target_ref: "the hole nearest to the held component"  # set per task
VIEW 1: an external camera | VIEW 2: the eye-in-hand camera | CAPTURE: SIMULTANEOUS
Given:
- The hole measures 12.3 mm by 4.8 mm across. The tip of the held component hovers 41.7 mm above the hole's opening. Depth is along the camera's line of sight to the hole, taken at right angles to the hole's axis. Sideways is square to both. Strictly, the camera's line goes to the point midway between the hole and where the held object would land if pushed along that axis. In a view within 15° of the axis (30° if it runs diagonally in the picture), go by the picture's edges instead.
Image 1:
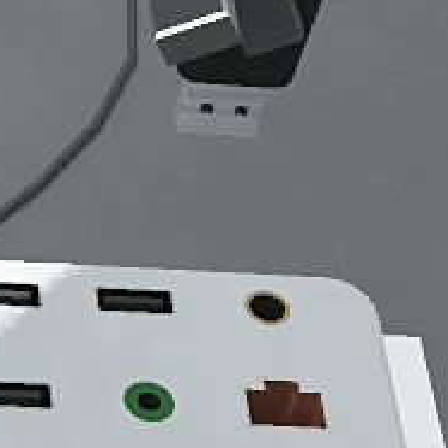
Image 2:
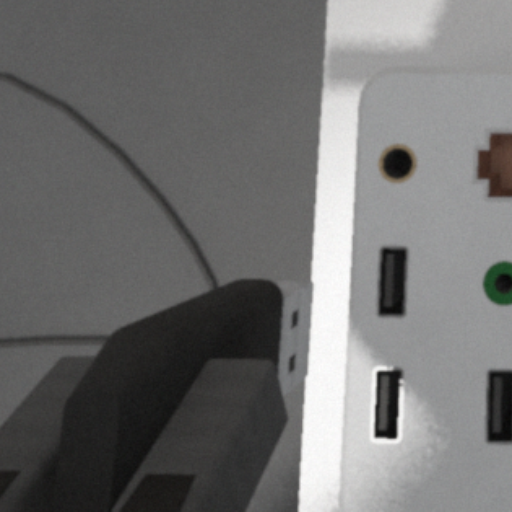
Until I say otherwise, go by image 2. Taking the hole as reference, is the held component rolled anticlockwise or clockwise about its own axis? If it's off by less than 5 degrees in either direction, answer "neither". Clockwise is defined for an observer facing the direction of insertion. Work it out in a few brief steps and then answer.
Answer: Across its leading end, its midline runs from (292, 376) to (298, 280)
Matched to the hole, that would run from (292, 376) to (298, 280)
So it's rolled about 0°
Answer: neither
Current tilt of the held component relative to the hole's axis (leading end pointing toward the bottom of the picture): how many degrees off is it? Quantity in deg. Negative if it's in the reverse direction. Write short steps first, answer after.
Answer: Leading end at (295, 327)
30 mm back along its center line: (150, 421)
If it were straight, that would be at (148, 429)
The difference has a component of 8.4 px toward the top of the picture
At about 11.79 px/mm, that's 8.4 / 11.79 = 0.7 mm
Its tail end leans asin(0.7 / 30) = 1° that way, so its leading end points toward the bottom of the picture
Answer: 1
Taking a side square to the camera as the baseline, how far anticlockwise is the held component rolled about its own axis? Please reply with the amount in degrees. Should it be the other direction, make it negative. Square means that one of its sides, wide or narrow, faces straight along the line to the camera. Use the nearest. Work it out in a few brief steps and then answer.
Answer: Across its leading end, its midline runs from (292, 376) to (298, 280)
Square to the camera, that would run from (317, 368) to (273, 287)
So it's rolled about 33° clockwise
Answer: -33
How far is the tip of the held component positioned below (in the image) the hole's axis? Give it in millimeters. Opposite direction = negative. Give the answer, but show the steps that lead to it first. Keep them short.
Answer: Leading end at (295, 327), hole at (392, 281)
Gap along the axis ≈ 41.7 mm
Pushed straight in, it lands at (392, 260)
Its miss has a component of 20.8 px toward the top of the picture
Scale that way ≈ 5.45 px/mm
Offset = 20.8 / 5.45 = 3.8 mm
Answer: -3.8
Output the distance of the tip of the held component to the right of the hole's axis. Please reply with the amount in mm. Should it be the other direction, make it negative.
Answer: -0.2
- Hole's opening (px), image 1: (134, 301)
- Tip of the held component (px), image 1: (213, 124)
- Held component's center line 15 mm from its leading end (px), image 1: (237, 55)
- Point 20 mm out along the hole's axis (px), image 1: (159, 219)
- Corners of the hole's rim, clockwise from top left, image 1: (96, 288), (170, 292), (173, 314), (99, 310)
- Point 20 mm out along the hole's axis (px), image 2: (354, 311)
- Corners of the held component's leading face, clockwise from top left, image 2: (282, 280), (315, 280), (309, 376), (275, 375)
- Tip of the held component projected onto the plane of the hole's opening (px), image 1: (157, 301)
